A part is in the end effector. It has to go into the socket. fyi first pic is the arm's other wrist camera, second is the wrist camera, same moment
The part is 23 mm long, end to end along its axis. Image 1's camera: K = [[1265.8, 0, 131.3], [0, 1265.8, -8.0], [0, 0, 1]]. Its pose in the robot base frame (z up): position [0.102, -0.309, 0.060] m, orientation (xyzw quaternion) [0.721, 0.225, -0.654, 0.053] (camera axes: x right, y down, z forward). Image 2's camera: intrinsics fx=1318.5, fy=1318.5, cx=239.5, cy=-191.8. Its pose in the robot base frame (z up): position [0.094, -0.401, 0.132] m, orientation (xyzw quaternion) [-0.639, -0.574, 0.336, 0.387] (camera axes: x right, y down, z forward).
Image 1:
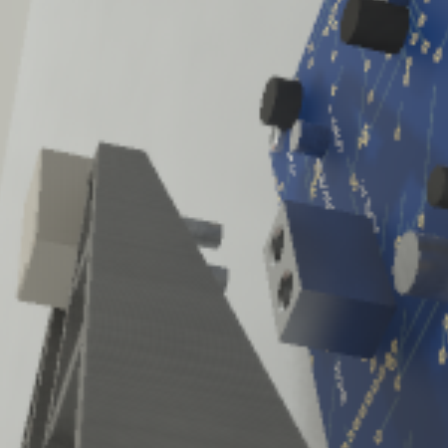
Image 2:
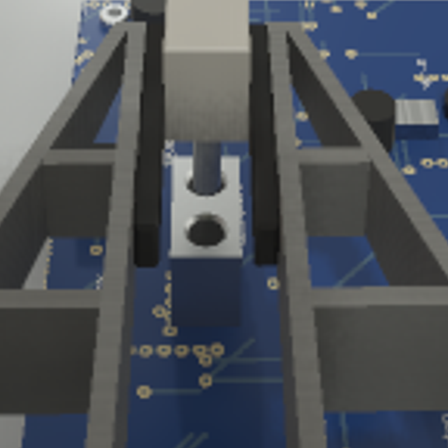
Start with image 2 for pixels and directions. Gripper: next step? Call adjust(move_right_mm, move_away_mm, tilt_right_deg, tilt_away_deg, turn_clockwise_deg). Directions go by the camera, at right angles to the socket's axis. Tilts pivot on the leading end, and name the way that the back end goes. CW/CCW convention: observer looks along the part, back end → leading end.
adjust(0.0, 0.5, 0, 0, 0)
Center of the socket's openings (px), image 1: [280, 268]
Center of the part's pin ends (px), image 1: [221, 258]
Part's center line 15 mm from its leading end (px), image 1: [98, 234]
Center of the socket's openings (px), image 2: [206, 204]
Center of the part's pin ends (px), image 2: [206, 160]
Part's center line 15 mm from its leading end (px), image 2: [206, 60]
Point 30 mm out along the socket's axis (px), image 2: [207, 3]
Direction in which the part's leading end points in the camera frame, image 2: [-0.01, 0.88, 0.48]
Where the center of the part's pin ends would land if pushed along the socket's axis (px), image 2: [206, 207]
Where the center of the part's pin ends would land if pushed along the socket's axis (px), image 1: [281, 270]
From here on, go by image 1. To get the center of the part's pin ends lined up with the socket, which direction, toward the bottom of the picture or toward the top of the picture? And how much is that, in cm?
0.0 cm
